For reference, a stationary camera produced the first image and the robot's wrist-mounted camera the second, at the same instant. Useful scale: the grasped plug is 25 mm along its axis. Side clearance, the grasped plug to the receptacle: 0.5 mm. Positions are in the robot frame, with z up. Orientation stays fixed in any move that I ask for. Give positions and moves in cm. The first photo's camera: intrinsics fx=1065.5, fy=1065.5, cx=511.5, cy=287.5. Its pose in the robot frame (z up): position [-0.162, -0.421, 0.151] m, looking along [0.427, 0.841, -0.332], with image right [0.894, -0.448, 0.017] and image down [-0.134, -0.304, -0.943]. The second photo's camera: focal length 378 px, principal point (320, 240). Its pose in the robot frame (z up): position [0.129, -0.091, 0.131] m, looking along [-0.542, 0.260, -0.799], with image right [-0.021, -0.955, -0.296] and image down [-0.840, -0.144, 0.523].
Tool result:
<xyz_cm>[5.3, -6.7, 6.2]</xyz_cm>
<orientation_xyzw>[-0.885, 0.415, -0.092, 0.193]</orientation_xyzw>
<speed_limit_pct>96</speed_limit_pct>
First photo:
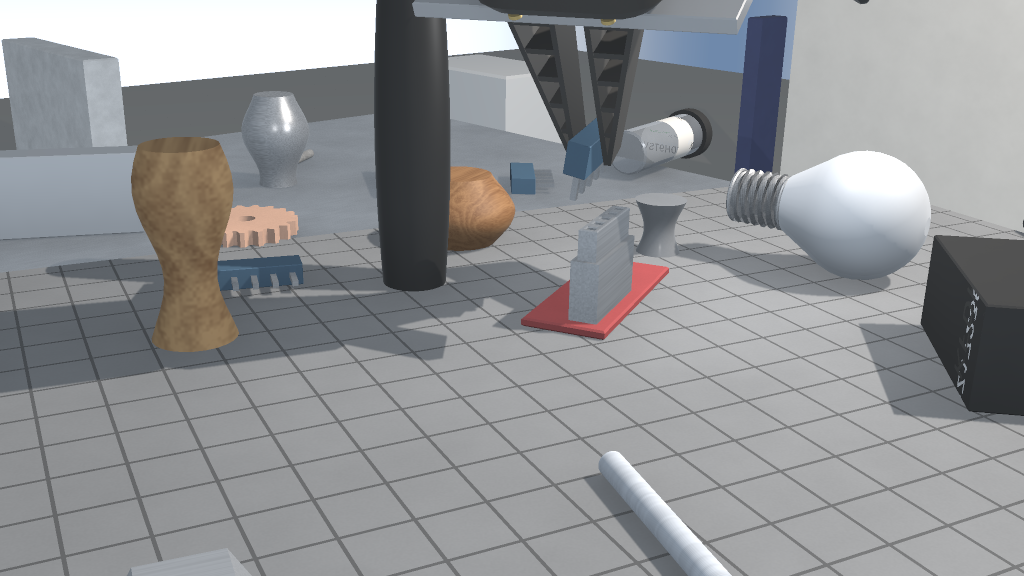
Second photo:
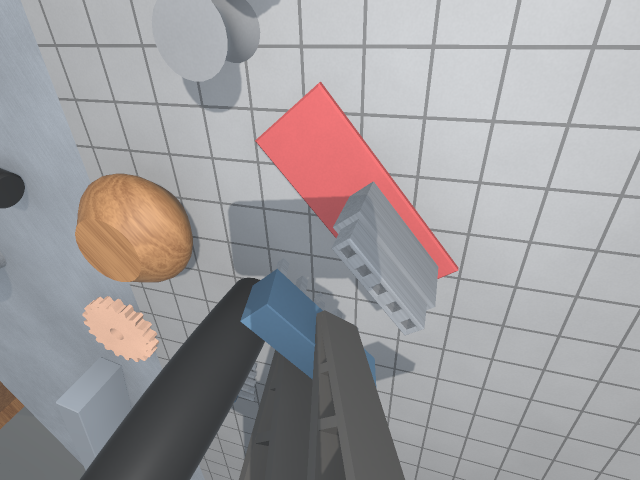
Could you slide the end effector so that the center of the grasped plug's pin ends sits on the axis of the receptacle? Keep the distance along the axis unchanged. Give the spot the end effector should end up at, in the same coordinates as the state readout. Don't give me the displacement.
[5.2, -8.3, 6.2]
